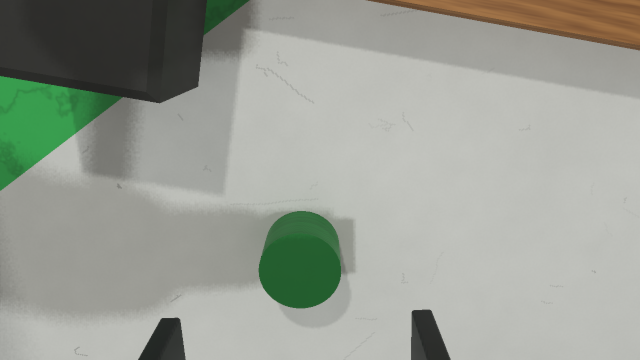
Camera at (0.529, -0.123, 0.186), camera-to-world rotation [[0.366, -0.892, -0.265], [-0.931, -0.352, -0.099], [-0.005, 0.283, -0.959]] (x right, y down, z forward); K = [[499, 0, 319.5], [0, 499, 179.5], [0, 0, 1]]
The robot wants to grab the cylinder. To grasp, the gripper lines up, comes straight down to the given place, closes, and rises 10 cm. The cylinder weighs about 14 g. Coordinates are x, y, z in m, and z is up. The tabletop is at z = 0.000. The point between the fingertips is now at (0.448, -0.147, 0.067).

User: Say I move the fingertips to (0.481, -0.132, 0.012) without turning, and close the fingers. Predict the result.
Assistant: The fingers miss it, and close on air.

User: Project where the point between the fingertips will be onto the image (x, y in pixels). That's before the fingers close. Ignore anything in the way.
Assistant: (299, 172)

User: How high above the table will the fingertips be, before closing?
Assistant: 0.012 m
